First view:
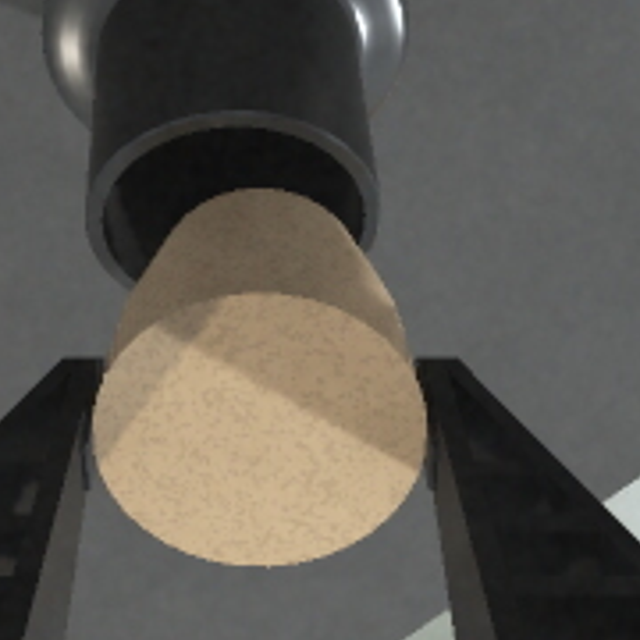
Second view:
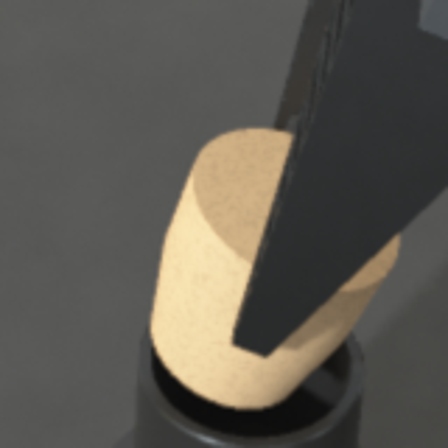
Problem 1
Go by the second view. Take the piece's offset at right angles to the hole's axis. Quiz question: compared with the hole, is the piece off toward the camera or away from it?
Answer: Toward it
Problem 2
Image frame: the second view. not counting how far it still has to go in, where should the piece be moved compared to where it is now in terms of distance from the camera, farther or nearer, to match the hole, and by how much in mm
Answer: farther, 3 mm
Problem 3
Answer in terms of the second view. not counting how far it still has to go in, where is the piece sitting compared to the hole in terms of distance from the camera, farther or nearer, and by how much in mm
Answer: nearer, 3 mm
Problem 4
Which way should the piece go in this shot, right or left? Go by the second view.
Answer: It should go right.
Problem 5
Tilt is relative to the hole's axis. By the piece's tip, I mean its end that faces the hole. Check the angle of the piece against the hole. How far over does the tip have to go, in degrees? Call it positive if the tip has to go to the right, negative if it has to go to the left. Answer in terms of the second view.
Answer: +18°
